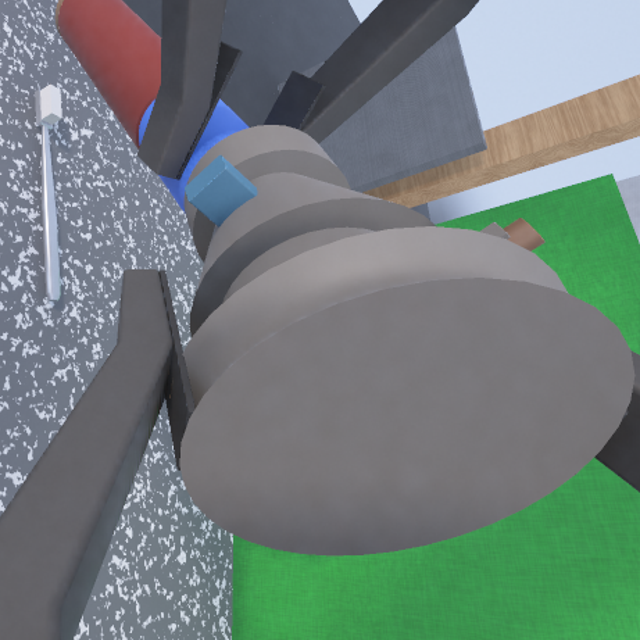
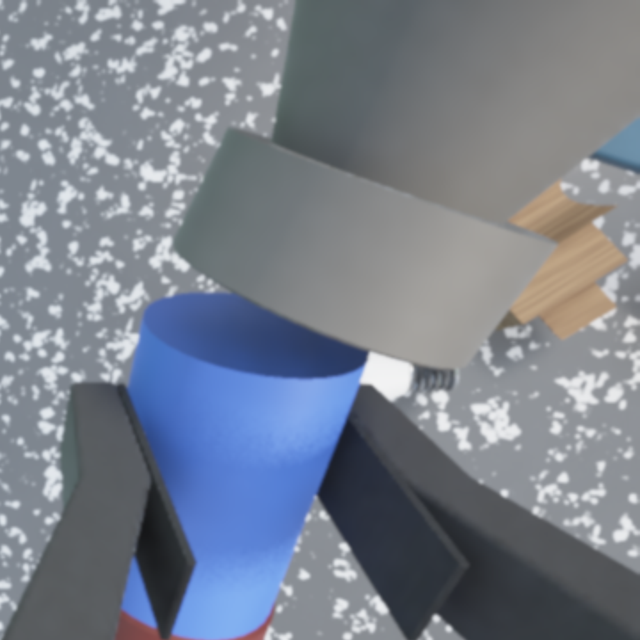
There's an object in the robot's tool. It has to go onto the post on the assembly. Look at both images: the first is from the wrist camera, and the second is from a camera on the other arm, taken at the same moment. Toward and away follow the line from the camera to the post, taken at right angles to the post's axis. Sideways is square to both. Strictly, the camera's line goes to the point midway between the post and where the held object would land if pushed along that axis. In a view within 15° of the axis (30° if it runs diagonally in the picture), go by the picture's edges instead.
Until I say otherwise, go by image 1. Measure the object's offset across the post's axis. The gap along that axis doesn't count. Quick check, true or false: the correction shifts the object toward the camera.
False

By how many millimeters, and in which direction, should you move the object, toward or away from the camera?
4 mm away from the camera

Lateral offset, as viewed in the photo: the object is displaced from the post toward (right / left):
Right

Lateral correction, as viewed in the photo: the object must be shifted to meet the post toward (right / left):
Left

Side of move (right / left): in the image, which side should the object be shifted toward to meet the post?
Left

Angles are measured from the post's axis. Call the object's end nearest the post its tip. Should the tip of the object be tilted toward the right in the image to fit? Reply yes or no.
no

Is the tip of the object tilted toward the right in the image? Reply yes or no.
yes

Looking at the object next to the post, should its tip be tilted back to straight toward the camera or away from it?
Its tip should be tilted back toward the camera.

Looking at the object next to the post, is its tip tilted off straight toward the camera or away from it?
Its tip is tilted off away from the camera.
